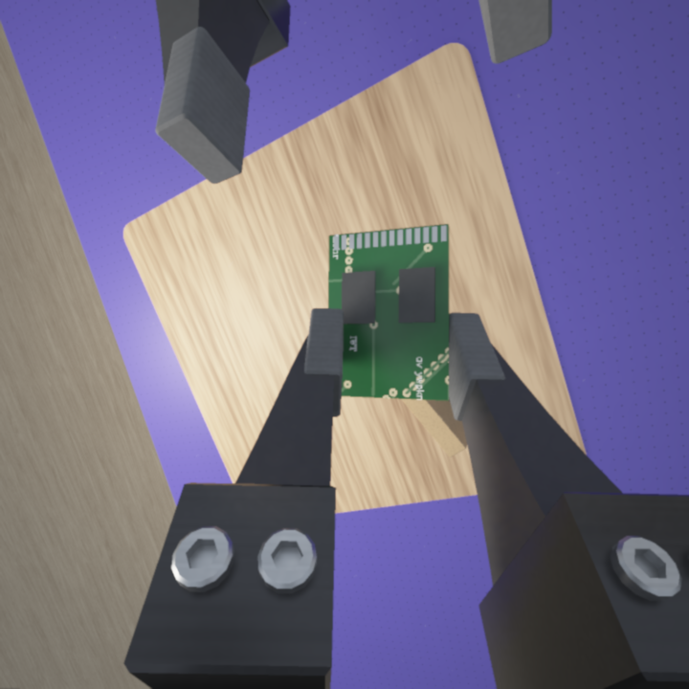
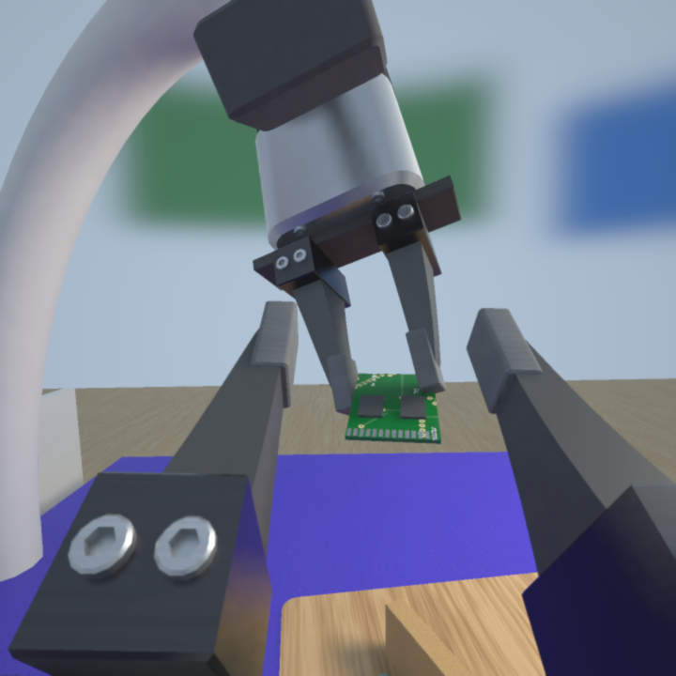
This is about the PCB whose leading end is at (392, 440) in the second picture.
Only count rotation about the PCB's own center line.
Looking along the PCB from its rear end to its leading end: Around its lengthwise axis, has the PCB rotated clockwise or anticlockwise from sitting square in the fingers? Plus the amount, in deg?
anticlockwise, 20°
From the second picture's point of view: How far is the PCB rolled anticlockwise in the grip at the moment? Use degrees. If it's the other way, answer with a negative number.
-20
